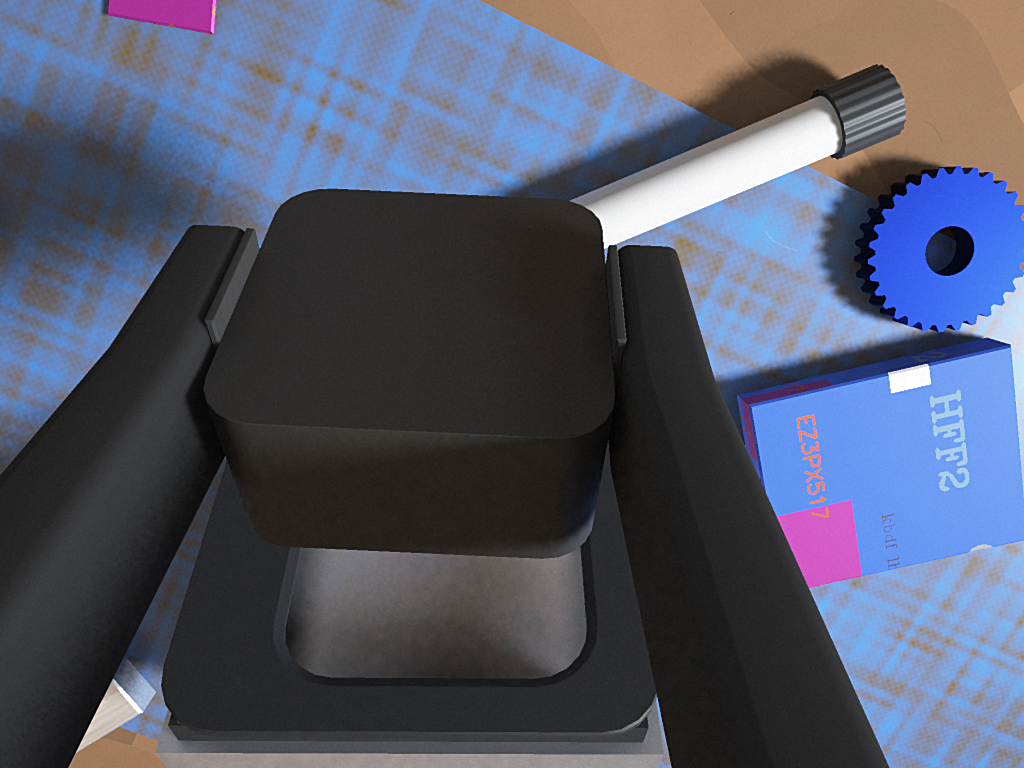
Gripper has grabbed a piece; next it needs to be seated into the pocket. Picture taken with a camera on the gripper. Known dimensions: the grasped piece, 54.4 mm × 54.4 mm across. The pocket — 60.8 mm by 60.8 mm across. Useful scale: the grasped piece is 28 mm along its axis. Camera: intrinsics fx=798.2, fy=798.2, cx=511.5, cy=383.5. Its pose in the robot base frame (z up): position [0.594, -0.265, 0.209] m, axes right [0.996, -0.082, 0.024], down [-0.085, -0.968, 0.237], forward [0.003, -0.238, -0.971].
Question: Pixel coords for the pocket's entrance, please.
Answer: (441, 540)
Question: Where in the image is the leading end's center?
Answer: (433, 418)
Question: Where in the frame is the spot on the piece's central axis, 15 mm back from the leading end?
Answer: (429, 356)
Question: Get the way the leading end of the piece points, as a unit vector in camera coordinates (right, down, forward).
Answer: [-0.03, 0.70, 0.72]
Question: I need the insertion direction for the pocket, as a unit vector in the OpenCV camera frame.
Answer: [-0.03, 0.70, 0.72]
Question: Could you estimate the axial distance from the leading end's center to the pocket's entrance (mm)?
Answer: 45 mm
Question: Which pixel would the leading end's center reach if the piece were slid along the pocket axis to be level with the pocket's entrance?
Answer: (441, 557)
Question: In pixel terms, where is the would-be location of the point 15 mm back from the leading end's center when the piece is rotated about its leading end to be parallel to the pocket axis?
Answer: (429, 356)
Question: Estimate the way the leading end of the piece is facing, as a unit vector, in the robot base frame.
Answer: [-0.09, -0.84, -0.53]
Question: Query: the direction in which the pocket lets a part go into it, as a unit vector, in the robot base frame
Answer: [-0.09, -0.84, -0.53]
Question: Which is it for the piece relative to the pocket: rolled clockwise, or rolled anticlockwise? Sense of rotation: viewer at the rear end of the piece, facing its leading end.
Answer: Clockwise
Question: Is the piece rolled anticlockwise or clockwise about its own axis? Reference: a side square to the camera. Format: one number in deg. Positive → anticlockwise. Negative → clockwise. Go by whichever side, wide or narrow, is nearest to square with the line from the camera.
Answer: -8
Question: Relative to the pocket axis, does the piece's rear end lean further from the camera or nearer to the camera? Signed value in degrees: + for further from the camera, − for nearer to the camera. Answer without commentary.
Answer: 0
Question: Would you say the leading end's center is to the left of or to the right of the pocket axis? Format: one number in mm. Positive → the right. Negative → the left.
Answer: 0
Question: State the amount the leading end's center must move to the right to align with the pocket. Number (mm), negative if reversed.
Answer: 0
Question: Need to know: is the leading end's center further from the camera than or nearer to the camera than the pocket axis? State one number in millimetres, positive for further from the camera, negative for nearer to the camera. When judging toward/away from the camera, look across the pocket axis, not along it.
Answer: -4
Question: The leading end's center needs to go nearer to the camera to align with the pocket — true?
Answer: No
